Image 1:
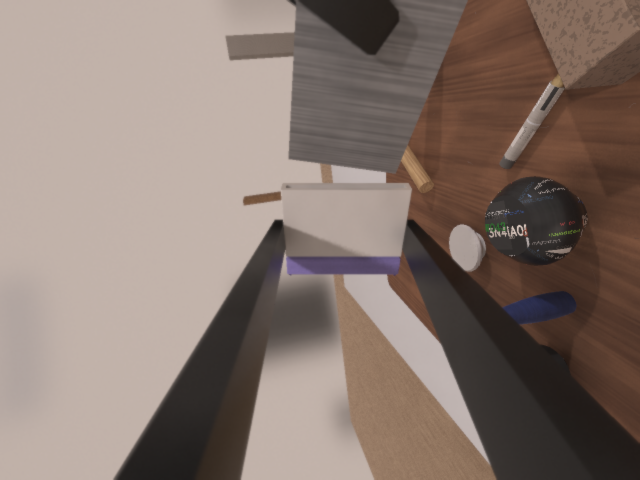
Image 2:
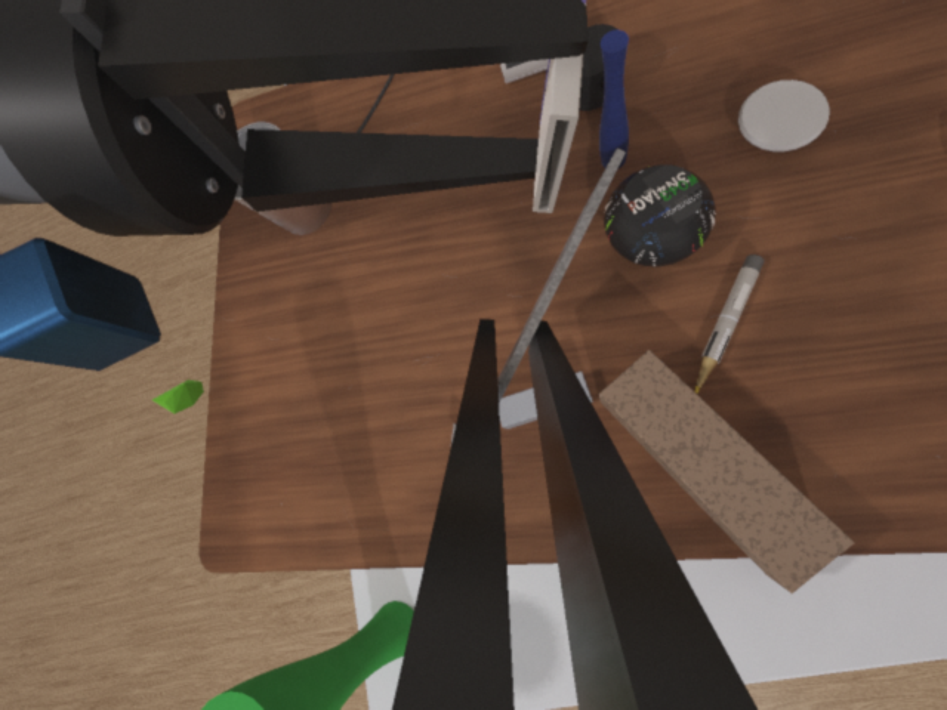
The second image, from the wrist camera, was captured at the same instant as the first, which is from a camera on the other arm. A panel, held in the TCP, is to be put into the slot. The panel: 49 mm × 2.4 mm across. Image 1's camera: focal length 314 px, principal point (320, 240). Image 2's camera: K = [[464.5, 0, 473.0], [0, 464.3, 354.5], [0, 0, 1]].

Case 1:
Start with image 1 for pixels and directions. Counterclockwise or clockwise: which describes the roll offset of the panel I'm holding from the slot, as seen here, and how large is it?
Clockwise, 2°.

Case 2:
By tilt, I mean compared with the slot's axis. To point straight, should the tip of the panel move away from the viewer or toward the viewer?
toward

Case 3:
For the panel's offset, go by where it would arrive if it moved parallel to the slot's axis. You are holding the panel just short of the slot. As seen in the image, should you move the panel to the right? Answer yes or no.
Yes

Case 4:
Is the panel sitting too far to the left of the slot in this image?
Yes

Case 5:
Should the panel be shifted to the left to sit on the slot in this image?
No

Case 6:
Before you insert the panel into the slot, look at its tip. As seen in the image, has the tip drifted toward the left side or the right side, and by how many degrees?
The left side, 9 degrees

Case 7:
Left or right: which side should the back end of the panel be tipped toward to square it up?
Left

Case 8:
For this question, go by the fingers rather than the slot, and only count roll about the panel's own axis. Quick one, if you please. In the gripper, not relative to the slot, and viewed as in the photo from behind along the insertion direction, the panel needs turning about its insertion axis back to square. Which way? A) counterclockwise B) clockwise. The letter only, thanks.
B

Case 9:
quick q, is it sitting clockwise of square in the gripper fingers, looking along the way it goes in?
no

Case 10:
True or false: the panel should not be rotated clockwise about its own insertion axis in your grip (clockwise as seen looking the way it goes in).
False

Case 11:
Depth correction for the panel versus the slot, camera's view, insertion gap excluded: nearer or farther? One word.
nearer
